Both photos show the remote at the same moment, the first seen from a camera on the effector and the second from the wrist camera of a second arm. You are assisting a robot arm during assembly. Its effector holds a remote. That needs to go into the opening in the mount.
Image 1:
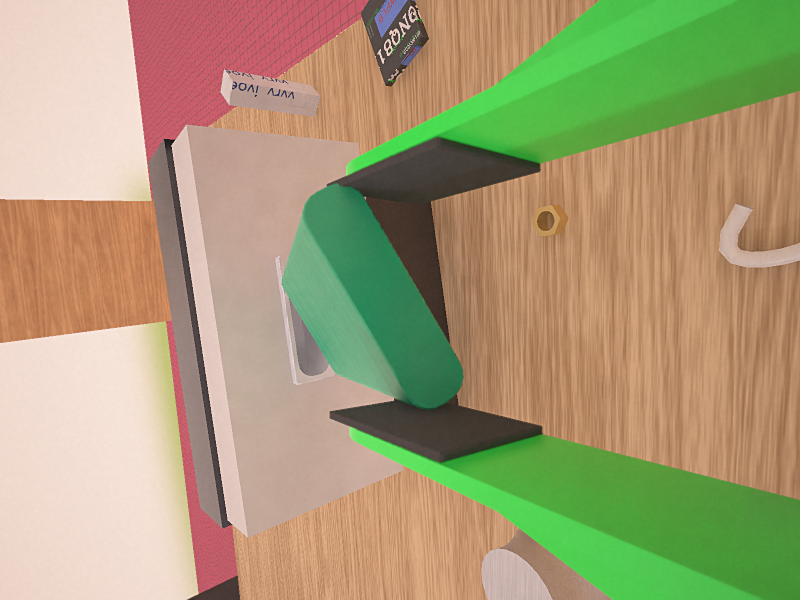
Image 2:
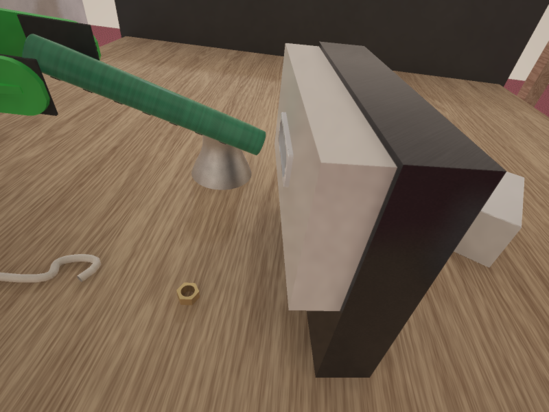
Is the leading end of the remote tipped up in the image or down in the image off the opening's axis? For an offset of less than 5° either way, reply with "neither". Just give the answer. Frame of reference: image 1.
neither
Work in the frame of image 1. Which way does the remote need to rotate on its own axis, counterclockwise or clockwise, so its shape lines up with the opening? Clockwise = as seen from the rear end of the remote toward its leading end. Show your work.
Across its leading end, its midline runs from [290, 269] to [353, 372]
Matched to the opening, that would run from [312, 262] to [332, 381]
So it's rolled about 22° counterclockwise
Final answer: Clockwise
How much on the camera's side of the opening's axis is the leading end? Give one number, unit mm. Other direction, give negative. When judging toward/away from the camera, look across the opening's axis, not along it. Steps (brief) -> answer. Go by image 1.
Image 1: leading end at [322, 321], opening at [308, 317]
Image 2: leading end at [253, 138], opening at [282, 146]
Let g be the gap along the axis, d the offset away from image 1's camera, and s the offset downward in image 1
s ≈ 2.0 mm
In image 1 it looks 5.2 mm out along the axis: 0.46 g + 0.89 d - 0.01 s = 5.2
In image 2 it looks 15.8 mm out along the axis: 0.99 g + 0.05 d + 0.09 s = 15.8
Solving: g = 15.9 mm, d = -2.4 mm
Final answer: 2.4
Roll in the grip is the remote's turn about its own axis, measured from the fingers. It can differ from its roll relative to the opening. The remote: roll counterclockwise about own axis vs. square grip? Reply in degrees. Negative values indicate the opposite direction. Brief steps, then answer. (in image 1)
Across its leading end, its midline runs from [290, 269] to [353, 372]
Square in the fingers, that would run from [321, 261] to [323, 382]
So it's rolled about 30° counterclockwise
Final answer: 30
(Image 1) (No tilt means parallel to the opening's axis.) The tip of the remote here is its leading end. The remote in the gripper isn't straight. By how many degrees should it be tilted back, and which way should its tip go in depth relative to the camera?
22°, tip toward the camera
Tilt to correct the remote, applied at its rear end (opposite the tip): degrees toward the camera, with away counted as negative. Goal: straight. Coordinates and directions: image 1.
-22°
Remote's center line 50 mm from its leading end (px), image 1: [344, 313]
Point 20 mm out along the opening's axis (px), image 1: [332, 315]
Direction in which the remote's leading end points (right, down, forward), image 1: [-0.28, 0.08, 0.96]
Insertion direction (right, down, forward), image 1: [-0.62, 0.07, 0.78]
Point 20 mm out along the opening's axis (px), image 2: [245, 143]
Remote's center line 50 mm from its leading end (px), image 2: [160, 100]
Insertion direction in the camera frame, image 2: [0.99, 0.05, 0.09]
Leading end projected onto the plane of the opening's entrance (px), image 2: [282, 140]
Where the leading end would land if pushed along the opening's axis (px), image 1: [303, 322]
